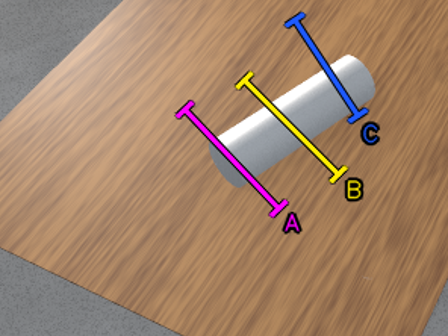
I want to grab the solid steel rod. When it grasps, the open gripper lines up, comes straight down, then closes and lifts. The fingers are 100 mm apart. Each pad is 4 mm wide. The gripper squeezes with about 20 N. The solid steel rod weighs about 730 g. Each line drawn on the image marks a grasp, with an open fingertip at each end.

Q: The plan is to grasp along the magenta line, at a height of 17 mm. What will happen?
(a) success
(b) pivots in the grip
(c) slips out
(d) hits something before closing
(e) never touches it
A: b
